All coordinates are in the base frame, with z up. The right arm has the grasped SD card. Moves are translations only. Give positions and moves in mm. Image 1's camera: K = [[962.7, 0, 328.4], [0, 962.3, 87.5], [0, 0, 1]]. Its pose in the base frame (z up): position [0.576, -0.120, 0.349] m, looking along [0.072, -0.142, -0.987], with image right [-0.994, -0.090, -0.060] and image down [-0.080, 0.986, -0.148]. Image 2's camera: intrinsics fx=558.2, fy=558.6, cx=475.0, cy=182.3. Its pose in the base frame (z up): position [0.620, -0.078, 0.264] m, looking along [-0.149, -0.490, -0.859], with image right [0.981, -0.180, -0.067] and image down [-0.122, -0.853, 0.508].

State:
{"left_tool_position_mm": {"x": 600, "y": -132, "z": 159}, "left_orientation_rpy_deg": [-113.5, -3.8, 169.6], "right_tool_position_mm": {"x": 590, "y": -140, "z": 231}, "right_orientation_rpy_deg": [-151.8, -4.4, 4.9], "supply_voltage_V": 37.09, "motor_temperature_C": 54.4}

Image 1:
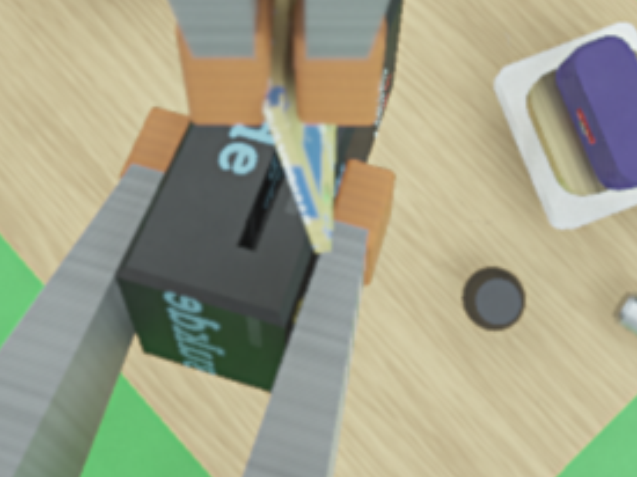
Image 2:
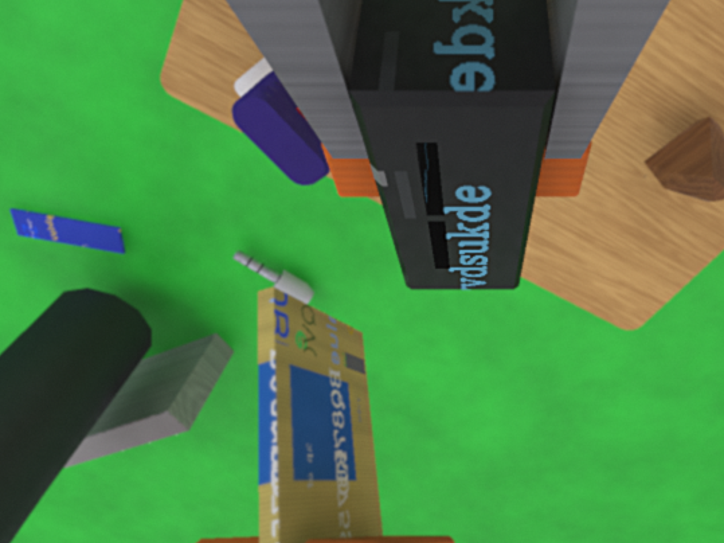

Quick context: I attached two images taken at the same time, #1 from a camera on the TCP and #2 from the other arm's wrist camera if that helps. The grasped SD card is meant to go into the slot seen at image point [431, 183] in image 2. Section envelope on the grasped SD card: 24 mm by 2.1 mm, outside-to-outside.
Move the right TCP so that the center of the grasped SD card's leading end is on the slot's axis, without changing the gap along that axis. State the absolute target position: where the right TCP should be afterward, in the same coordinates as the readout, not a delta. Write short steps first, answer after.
Now at {"x": 590, "y": -140, "z": 231}
Move by {"x": 11, "y": -13, "z": -6}
x: 590 + 11 = 601
y: -140 - 13 = -153
z: 231 - 6 = 225
Final answer: {"x": 601, "y": -153, "z": 225}
